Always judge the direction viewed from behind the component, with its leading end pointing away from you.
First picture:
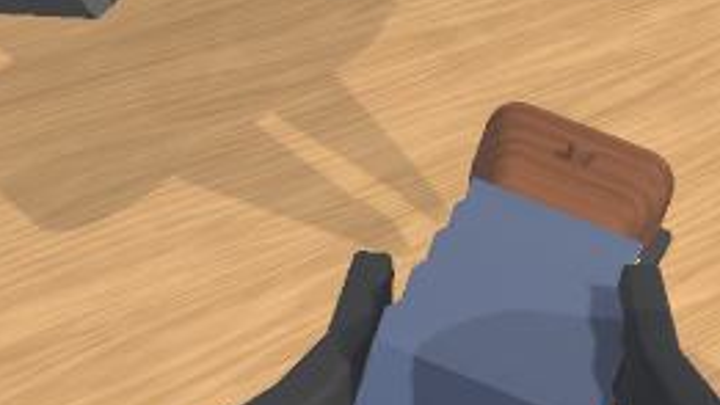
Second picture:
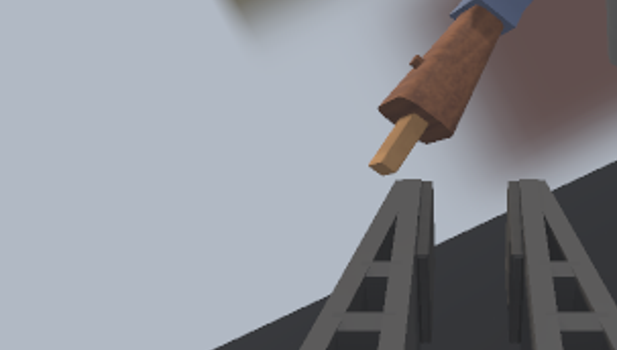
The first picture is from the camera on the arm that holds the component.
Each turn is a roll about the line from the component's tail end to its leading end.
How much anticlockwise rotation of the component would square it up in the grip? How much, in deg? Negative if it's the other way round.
17

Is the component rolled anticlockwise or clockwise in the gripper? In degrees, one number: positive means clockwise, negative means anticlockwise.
17
